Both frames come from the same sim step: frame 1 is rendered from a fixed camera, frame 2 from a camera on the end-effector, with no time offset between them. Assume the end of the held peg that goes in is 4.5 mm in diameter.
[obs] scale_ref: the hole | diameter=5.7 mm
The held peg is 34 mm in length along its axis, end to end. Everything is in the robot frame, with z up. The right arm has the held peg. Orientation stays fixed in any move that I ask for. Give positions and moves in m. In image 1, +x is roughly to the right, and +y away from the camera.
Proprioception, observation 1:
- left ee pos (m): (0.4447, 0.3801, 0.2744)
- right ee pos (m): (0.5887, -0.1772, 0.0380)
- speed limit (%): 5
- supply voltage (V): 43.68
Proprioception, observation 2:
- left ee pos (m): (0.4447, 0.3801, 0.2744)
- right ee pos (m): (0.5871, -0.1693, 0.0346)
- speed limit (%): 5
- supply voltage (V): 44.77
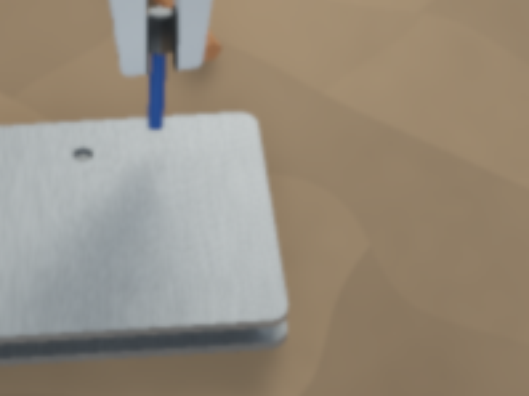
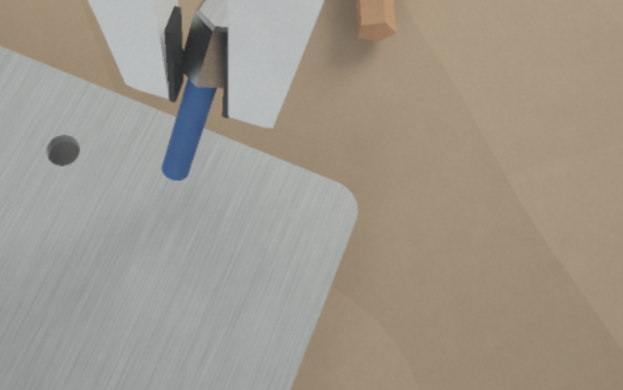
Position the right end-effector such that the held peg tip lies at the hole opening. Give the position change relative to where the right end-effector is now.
(-0.0201, -0.0029, -0.0068)
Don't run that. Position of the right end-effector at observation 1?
(0.5887, -0.1772, 0.0380)
